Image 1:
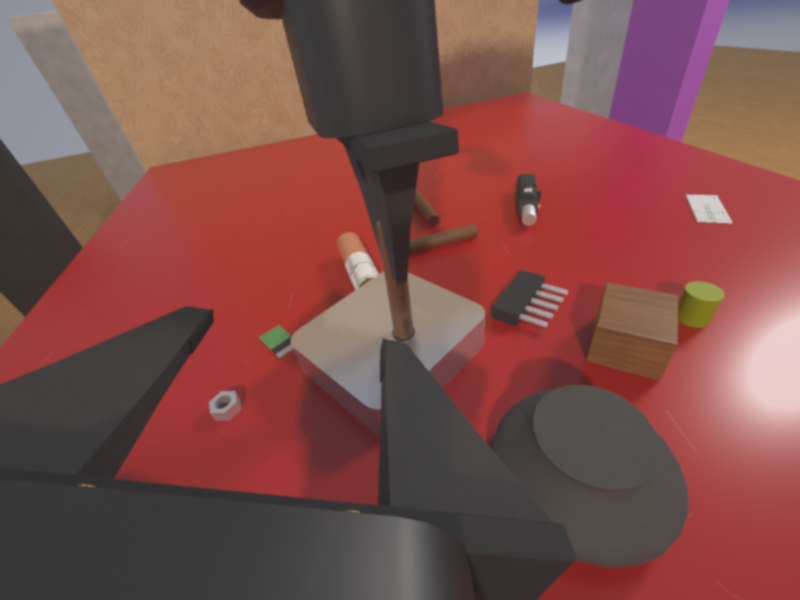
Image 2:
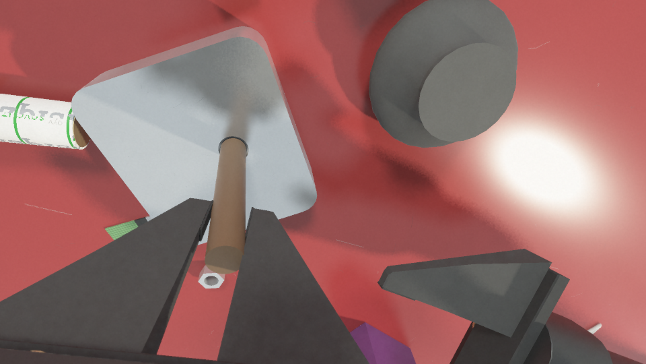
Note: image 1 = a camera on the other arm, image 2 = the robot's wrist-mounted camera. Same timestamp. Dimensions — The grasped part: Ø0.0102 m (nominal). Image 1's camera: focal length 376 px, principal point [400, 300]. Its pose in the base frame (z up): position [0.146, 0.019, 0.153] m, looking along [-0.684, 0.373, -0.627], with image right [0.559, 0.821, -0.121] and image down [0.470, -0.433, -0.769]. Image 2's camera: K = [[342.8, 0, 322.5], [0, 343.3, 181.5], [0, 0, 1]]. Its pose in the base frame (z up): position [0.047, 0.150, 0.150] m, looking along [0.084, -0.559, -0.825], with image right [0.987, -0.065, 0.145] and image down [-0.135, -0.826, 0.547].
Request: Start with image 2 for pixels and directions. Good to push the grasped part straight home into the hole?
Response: Yes. It's lined up and straight, so push it straight in.

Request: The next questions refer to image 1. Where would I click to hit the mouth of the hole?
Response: [403, 332]

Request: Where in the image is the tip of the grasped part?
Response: [403, 331]

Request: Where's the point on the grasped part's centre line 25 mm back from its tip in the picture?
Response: [398, 293]

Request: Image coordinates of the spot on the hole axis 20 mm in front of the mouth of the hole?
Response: [398, 302]

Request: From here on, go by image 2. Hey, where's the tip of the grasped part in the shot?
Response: [233, 149]

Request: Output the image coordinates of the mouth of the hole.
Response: [233, 149]

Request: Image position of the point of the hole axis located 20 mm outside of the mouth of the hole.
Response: [229, 175]

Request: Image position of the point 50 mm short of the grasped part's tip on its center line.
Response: [227, 229]

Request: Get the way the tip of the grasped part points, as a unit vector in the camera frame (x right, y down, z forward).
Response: [-0.18, -0.54, 0.82]

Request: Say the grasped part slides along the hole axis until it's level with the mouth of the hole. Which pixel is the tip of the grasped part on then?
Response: [233, 149]

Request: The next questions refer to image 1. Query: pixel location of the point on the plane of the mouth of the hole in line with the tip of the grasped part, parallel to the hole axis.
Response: [403, 332]
